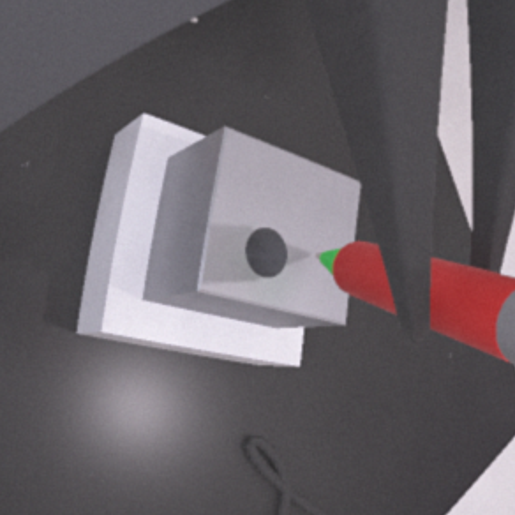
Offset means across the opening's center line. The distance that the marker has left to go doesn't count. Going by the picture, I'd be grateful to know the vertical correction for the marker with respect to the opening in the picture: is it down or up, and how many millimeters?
Up, 4.7 mm
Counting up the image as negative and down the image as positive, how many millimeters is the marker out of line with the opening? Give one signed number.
+4.7 mm
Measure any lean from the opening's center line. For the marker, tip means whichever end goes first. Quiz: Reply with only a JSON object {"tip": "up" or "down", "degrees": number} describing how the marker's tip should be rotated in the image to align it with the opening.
{"tip": "down", "degrees": 9.7}
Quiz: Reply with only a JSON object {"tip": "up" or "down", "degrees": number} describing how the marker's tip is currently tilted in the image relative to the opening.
{"tip": "up", "degrees": 9.7}
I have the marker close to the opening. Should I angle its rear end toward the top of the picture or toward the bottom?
Top
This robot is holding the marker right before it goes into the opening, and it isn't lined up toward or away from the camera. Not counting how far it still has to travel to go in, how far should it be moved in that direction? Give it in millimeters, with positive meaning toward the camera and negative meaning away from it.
+20.8 mm
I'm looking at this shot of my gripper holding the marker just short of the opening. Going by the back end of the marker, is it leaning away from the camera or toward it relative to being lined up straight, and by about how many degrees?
Toward the camera, 20.5°
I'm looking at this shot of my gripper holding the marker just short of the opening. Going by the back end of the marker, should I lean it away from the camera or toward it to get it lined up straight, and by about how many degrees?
Away from the camera, 20.5°
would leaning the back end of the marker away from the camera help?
yes
